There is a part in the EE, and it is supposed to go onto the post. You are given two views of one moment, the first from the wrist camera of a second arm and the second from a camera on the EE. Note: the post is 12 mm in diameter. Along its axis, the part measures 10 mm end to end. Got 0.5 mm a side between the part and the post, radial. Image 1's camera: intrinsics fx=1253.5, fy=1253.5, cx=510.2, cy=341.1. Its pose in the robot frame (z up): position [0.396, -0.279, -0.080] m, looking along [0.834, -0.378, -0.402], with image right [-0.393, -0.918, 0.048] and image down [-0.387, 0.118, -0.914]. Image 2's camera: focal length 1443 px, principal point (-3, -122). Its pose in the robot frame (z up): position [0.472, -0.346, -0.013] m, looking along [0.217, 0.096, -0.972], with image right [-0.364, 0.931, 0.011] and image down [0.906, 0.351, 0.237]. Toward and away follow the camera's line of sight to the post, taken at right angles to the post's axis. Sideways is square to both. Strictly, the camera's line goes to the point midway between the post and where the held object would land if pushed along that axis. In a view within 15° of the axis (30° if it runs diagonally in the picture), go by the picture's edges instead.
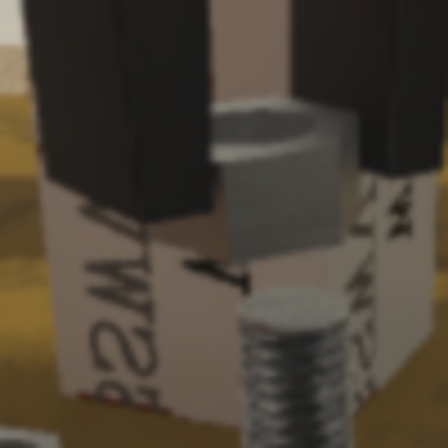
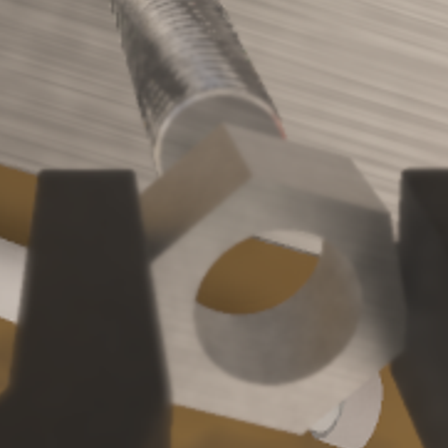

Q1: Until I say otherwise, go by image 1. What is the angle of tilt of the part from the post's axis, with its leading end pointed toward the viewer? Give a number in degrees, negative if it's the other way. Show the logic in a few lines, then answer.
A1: If it were straight, the part would be seen about 71° from end-on
It's seen about 69° from end-on
Its rear end leans 71 - 69 = 2° toward the viewer, so its leading end points away from the viewer
=> -2
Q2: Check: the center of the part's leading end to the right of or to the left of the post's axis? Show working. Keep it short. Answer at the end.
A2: Leading end at (259, 223), post at (294, 305)
Gap along the axis ≈ 7.7 mm
Pushed straight on, it lands at (262, 294)
Its miss has a component of 31.8 px to the left
Scale that way ≈ 9.83 px/mm
Offset = 31.8 / 9.83 = 3.2 mm
=> left
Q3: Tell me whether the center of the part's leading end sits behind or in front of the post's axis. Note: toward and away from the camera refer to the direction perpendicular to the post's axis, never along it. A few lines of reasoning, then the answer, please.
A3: Image 1: leading end at (259, 223), post at (294, 305)
Image 2: leading end at (245, 243), post at (221, 153)
Let g be the gap along the axis, d the offset away from image 1's camera, and s the offset to the right in image 1
s ≈ -3.2 mm
In image 1 it looks 8.3 mm out along the axis: 0.93 g + 0.38 d + 0.01 s = 8.3
In image 2 it looks -0.8 mm across the axis (right is positive): -0.83 d - 0.56 s = -0.8
Solving: g = 7.7 mm, d = 3.1 mm
=> behind
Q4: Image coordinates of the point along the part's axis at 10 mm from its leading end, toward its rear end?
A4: (251, 128)
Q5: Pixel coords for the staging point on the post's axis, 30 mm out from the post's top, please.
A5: (287, 6)
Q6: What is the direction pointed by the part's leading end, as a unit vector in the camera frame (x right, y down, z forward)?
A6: [0.00, 0.90, 0.44]
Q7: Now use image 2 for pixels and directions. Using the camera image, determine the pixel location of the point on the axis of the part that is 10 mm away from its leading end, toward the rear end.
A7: (277, 307)
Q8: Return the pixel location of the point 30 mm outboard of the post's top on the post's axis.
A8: (294, 344)
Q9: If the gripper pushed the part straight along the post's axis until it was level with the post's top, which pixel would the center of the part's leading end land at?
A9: (229, 200)
